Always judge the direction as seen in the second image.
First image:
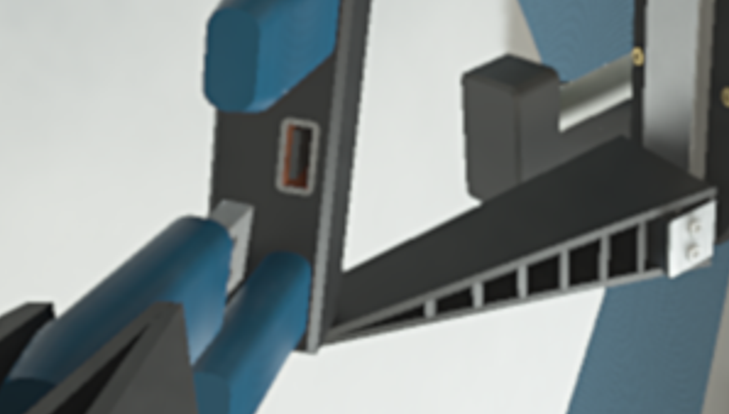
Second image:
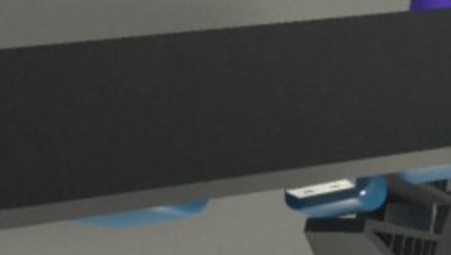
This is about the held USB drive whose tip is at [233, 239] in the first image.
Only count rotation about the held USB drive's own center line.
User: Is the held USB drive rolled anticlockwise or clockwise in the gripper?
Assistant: Anticlockwise

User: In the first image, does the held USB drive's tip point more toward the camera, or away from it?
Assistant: Away

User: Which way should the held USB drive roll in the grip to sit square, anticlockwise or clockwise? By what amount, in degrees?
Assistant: Clockwise, 13 degrees
